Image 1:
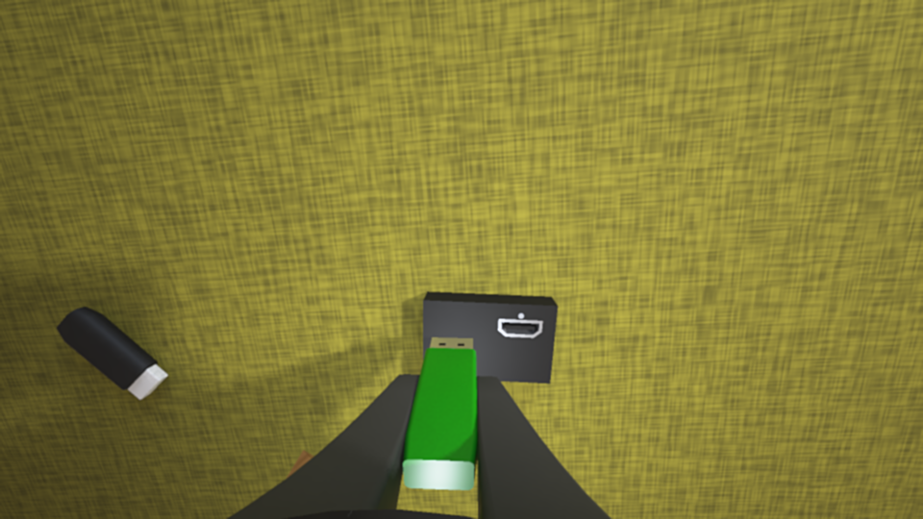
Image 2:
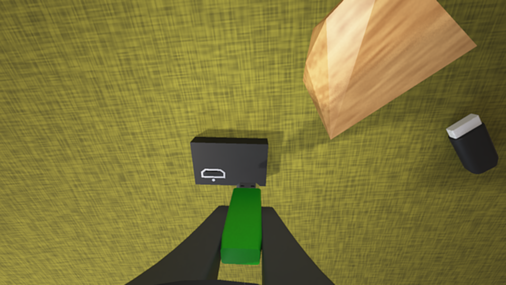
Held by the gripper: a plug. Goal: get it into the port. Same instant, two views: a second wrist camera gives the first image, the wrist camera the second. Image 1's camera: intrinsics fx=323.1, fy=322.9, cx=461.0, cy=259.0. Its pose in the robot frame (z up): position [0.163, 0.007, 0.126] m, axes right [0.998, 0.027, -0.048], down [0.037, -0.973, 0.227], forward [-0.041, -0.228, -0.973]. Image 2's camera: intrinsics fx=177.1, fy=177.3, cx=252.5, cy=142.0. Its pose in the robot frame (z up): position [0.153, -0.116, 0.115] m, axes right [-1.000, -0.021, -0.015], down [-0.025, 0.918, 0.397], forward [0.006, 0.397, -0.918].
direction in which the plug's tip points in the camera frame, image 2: [0.03, -0.31, 0.95]
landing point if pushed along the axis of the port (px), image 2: [248, 173]

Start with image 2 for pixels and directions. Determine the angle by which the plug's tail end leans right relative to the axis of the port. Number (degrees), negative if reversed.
-2

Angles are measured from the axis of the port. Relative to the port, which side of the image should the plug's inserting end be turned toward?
Left
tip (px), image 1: [452, 343]
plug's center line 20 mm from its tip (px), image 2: [245, 206]
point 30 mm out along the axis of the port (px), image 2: [200, 204]
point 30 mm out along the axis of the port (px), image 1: [533, 373]
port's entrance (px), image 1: [520, 328]
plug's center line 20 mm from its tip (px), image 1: [448, 382]
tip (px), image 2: [248, 185]
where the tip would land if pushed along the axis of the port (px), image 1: [455, 326]
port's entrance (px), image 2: [213, 173]
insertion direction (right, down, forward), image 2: [0.02, -0.40, 0.92]

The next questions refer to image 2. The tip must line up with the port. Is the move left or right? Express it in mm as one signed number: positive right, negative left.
-24.2

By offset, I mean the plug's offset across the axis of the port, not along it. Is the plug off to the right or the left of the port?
It's off to the right.

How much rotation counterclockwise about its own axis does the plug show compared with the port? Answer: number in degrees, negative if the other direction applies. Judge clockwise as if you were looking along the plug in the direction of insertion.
1

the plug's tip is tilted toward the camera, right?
no
